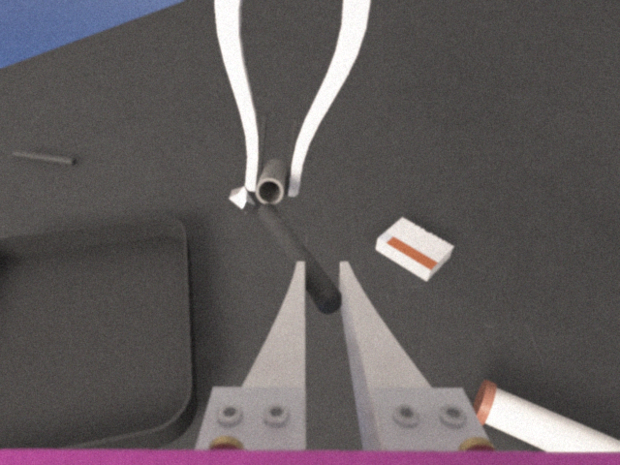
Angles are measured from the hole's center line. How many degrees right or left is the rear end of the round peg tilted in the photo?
22° right.
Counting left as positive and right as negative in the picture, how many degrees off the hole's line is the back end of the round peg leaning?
-22°
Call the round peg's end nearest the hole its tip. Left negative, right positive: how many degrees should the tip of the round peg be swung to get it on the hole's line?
22°
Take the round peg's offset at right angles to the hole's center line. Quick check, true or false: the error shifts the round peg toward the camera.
False
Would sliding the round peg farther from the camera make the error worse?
Yes
